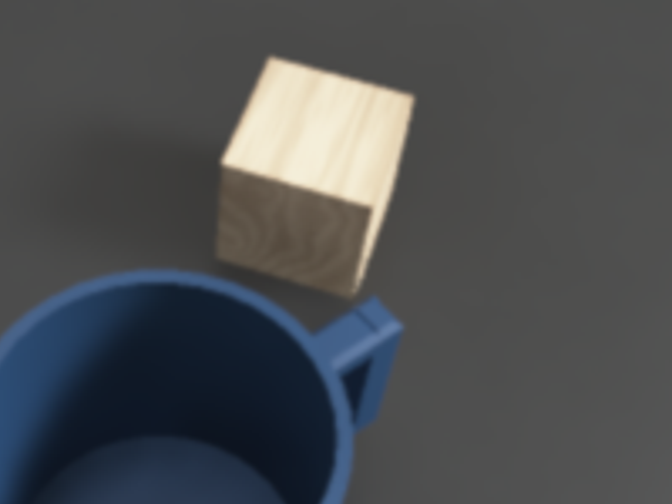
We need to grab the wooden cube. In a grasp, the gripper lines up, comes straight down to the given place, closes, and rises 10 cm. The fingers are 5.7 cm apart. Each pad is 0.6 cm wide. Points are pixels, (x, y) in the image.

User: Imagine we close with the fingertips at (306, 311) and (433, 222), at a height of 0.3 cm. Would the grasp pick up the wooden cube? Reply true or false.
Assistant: false
